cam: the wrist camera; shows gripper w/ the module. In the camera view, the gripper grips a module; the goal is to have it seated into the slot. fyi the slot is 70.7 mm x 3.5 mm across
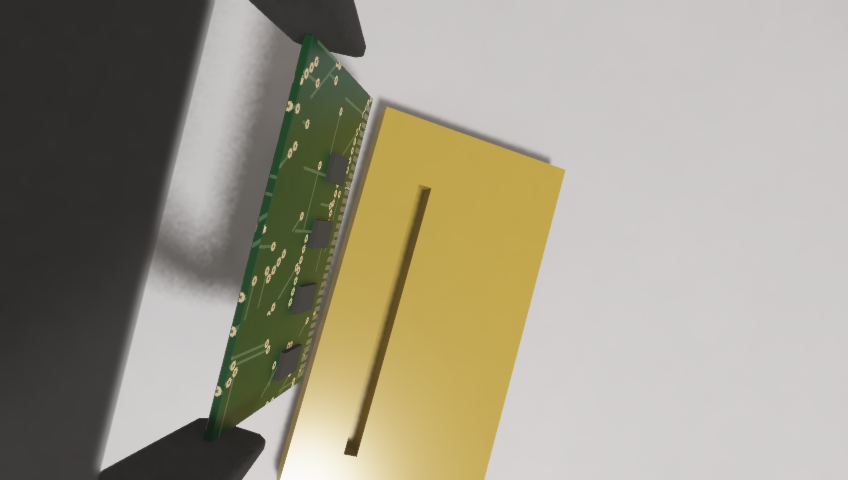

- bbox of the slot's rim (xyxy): [343, 184, 431, 456]
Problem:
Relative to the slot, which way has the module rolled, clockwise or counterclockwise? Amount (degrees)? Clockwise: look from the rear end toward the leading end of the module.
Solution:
counterclockwise, 1°
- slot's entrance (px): (388, 318)
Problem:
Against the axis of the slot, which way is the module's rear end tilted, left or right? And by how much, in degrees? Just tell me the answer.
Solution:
left, 23°
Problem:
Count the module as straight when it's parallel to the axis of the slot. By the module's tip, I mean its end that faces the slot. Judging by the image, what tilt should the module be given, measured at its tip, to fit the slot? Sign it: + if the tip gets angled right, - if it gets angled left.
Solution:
-23°
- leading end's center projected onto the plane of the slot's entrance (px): (330, 239)
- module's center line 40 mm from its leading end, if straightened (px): (362, 241)
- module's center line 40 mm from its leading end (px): (266, 239)
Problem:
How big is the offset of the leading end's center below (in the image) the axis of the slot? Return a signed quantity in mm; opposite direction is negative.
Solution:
-20.1
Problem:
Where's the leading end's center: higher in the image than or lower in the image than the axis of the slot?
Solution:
higher
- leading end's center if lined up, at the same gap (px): (393, 322)
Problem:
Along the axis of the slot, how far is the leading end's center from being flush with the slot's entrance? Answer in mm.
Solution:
Unclear from nearly end-on: roughly 0 to 16 mm. A side view would help.
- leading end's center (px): (333, 240)
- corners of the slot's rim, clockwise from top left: (418, 184), (431, 188), (356, 456), (343, 454)
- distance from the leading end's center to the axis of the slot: 24.8 mm
